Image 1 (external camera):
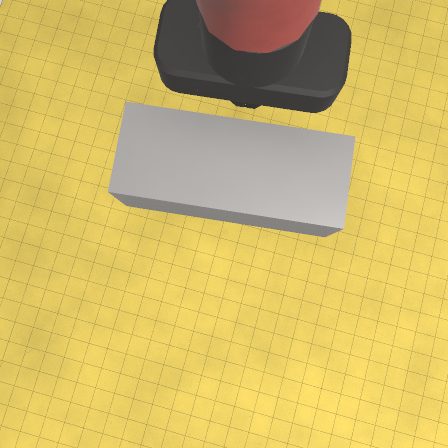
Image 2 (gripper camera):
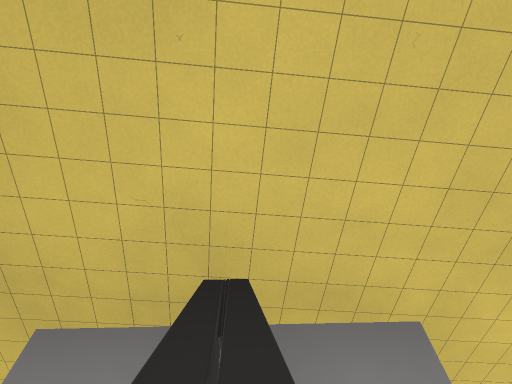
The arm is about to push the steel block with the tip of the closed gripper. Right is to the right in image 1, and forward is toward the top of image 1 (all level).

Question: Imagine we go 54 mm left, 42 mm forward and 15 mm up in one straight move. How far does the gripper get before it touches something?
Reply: All the way
